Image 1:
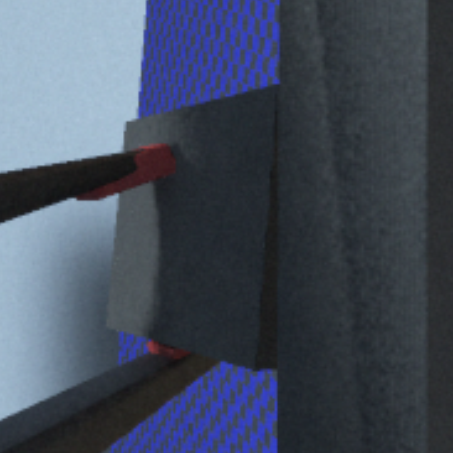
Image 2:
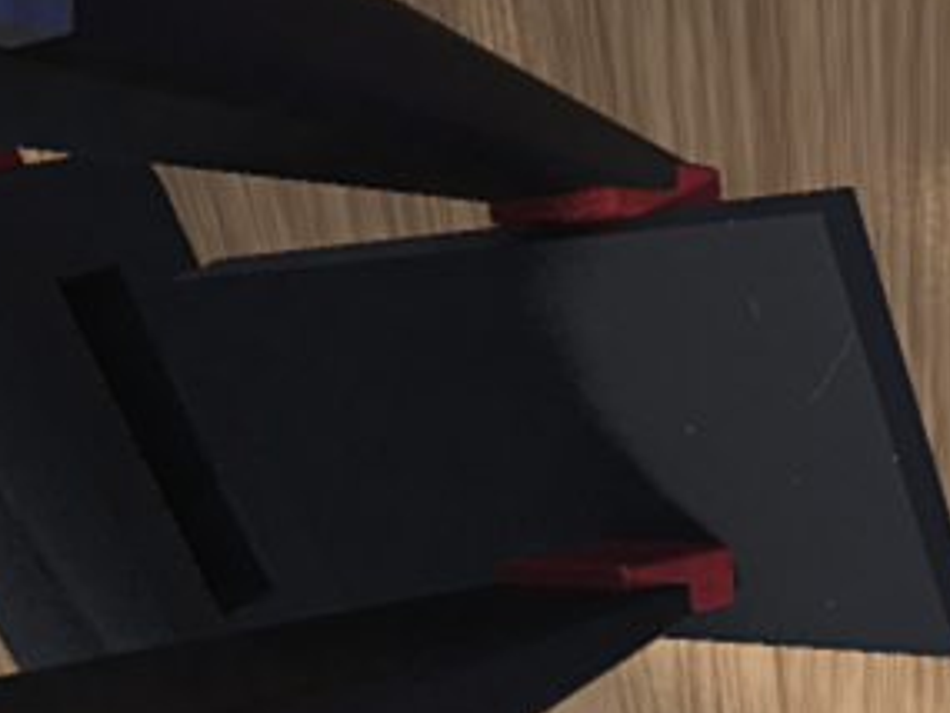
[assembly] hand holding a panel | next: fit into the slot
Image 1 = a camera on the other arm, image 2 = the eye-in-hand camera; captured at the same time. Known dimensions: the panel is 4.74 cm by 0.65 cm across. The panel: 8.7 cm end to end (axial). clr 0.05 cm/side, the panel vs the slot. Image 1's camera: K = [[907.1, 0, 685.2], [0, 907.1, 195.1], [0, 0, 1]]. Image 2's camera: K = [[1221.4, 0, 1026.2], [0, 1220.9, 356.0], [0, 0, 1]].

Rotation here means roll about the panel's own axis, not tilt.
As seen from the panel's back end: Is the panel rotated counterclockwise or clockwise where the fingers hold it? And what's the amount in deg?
27° counterclockwise

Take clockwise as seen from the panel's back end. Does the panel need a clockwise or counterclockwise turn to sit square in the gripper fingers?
clockwise

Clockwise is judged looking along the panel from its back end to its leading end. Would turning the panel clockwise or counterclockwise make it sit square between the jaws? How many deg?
27° clockwise

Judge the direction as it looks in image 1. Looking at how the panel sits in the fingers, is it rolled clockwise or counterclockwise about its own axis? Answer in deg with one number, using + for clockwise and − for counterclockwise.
27
